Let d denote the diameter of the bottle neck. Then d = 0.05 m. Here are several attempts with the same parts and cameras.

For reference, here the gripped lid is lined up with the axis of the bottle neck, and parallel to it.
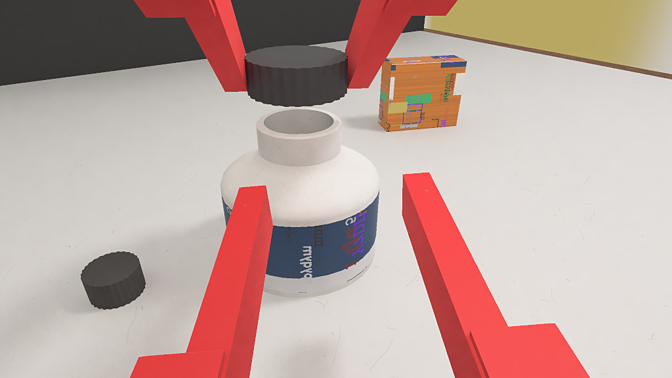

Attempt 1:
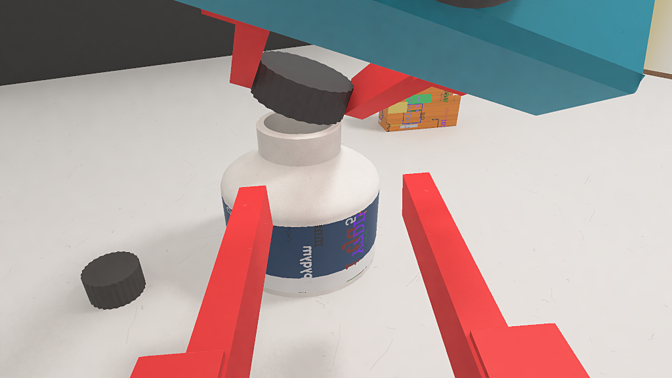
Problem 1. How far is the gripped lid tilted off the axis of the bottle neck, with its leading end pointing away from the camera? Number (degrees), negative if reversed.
2

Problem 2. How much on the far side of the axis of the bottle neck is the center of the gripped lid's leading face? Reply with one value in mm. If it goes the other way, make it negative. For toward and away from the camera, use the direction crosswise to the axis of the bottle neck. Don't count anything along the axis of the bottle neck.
5.0

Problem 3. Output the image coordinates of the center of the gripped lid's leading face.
[297, 102]

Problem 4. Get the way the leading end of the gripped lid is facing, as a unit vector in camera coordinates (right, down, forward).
[-0.32, 0.81, 0.49]

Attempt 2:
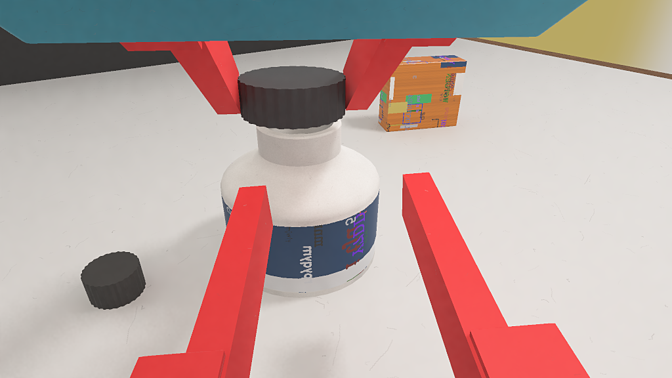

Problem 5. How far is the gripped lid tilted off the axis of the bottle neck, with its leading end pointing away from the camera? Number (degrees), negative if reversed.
-3

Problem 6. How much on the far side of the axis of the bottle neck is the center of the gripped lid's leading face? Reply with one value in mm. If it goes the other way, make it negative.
-15.4

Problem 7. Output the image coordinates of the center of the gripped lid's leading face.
[293, 112]

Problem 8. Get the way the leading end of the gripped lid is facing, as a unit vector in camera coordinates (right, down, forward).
[-0.01, 0.89, 0.46]

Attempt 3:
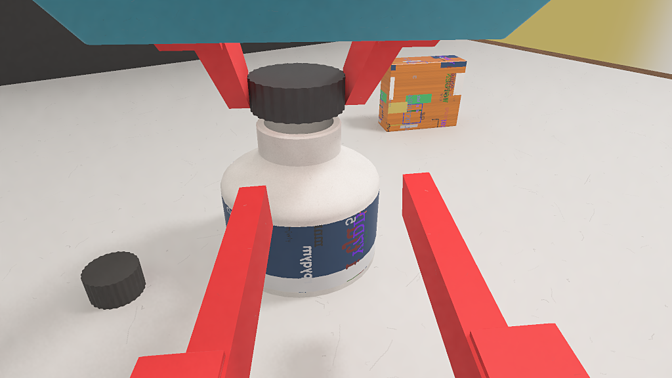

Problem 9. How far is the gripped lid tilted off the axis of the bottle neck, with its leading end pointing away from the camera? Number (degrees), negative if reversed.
0

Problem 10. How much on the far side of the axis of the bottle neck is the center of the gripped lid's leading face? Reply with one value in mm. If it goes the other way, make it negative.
7.1

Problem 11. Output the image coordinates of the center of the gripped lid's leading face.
[297, 107]

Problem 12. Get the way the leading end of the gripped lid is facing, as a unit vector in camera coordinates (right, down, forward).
[-0.01, 0.86, 0.50]

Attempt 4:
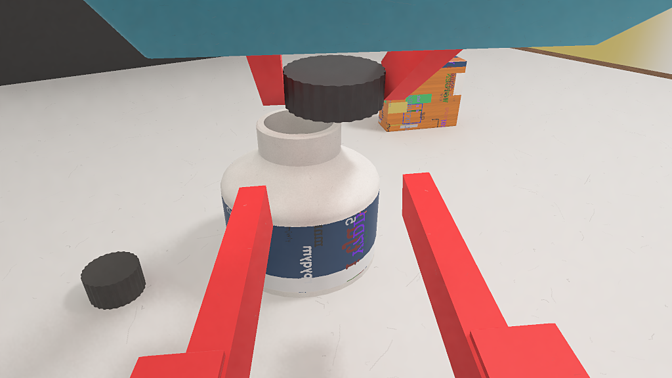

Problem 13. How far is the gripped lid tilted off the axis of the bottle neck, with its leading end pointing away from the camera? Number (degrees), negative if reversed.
3

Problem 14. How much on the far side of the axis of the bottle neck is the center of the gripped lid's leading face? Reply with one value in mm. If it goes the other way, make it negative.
-3.4

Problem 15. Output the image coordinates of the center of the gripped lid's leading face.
[334, 102]

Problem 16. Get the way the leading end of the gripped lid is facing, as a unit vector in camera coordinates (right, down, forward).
[0.00, 0.84, 0.55]

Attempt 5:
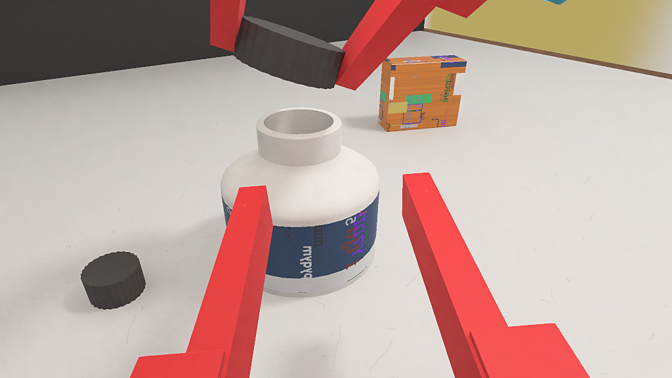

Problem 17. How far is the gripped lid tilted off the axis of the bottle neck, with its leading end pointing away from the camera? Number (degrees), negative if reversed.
-5

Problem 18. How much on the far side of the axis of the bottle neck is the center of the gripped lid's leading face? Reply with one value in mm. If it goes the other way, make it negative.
-3.5

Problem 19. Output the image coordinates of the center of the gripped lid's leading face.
[285, 70]

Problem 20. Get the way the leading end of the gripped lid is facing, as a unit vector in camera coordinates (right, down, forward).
[-0.32, 0.87, 0.38]

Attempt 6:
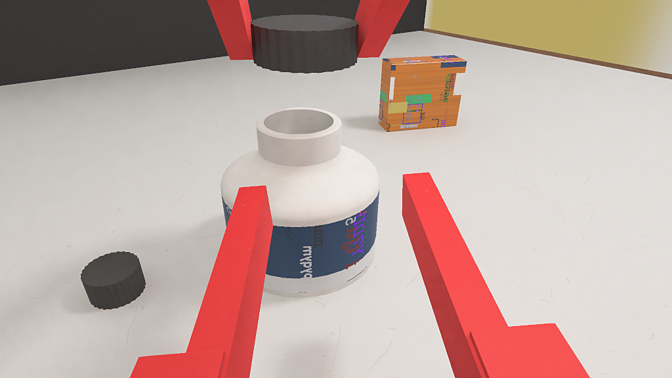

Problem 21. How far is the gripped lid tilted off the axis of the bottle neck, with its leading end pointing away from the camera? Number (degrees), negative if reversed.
0

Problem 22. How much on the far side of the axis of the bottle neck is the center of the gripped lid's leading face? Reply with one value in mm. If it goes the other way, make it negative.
-1.0

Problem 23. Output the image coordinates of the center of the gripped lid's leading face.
[305, 60]

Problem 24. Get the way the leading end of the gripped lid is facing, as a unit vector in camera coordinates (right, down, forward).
[-0.02, 0.86, 0.50]

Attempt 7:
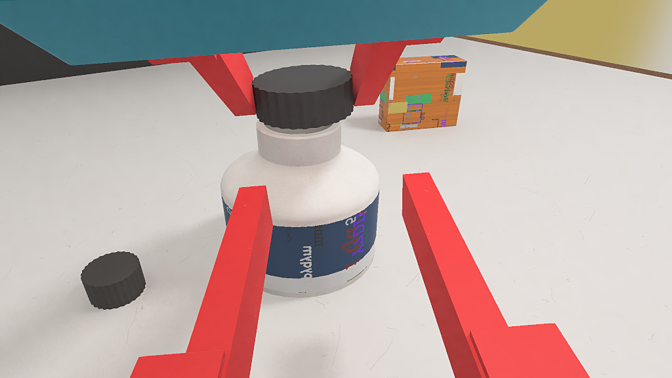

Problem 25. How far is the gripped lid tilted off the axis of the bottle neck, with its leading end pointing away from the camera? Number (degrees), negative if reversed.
0

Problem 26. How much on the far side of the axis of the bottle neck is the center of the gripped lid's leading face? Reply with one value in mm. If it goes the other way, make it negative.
-0.7

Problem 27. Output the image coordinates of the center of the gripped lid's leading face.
[305, 110]

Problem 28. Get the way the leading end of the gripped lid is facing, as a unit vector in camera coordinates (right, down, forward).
[0.05, 0.86, 0.51]
